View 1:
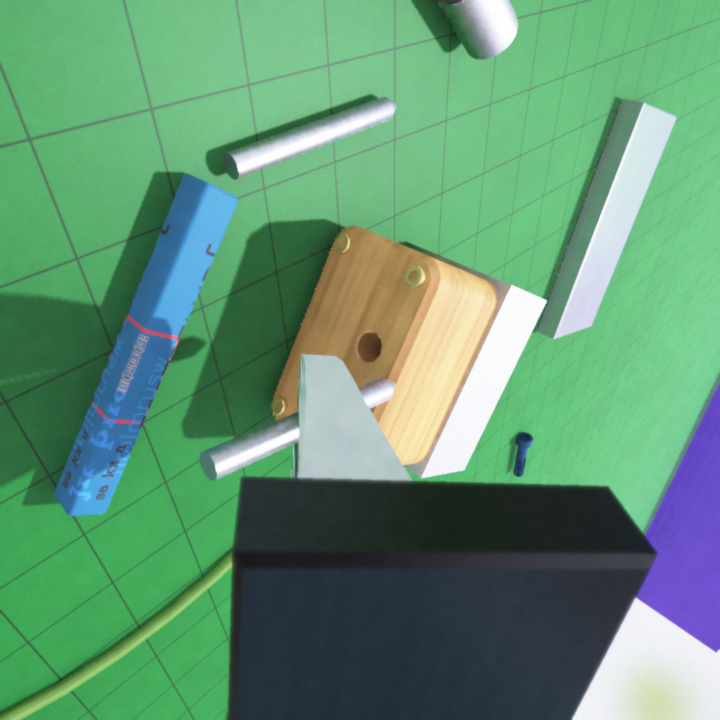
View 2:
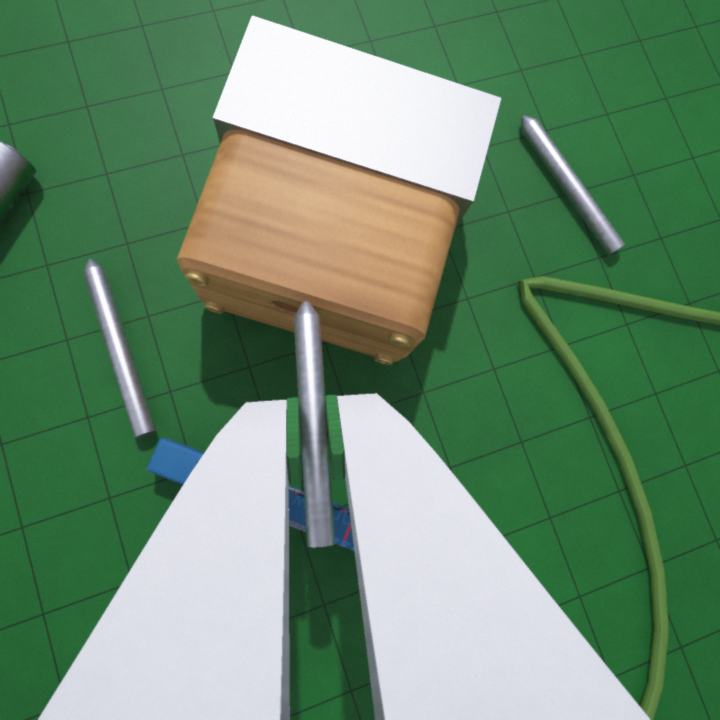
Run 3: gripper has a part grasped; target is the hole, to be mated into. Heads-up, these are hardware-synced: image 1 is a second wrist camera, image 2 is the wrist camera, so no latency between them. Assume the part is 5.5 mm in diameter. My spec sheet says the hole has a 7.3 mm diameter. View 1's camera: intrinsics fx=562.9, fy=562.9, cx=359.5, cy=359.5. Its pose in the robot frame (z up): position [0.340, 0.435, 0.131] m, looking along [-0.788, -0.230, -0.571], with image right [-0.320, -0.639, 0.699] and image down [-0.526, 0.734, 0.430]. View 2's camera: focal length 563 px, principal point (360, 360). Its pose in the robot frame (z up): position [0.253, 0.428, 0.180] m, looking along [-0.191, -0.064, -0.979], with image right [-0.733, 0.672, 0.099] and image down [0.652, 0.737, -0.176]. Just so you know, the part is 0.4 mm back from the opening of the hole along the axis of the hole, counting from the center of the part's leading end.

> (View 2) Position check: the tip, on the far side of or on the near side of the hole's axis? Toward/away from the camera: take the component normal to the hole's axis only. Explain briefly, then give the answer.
View 2: tip at (305, 302), hole at (286, 308)
View 1: tip at (393, 384), hole at (368, 346)
Let g be the gap along the axis, d the offset away from view 2's camera, and s the offset to the right in view 2
s ≈ 3.6 mm
In view 2 it looks -2.4 mm out along the axis: 0.97 g + 0.24 d = -2.4
In view 1 it looks -7.0 mm out along the axis: 0.6 g + 0.73 d + 0.32 s = -7.0
Solving: g = 0.4 mm, d = -11.5 mm
So: Near side
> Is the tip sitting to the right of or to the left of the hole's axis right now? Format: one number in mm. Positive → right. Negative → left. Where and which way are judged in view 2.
3.6
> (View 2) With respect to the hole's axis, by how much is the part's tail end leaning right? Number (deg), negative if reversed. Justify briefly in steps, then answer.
Tip at (305, 302)
30 mm back along its center line: (314, 445)
If it were straight, that would be at (261, 439)
The difference has a component of 52.3 px right
At about 4.98 px/mm, that's 52.3 / 4.98 = 10.5 mm
Its tail end leans asin(10.5 / 30) = 20° that way, so its tip points left
So: 20
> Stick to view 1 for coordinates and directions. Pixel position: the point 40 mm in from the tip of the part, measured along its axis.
(251, 446)
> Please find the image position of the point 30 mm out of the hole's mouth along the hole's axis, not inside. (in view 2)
(245, 433)
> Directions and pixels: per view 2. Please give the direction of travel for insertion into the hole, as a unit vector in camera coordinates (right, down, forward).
[0.28, -0.94, 0.20]
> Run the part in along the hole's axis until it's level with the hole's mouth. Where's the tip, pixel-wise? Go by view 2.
(306, 300)
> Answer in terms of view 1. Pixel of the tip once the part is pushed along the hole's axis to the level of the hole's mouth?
(394, 384)
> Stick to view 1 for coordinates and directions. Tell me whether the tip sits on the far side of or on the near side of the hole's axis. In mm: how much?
Near side, 8.6 mm
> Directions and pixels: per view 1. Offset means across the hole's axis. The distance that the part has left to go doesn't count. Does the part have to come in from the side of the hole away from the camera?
No
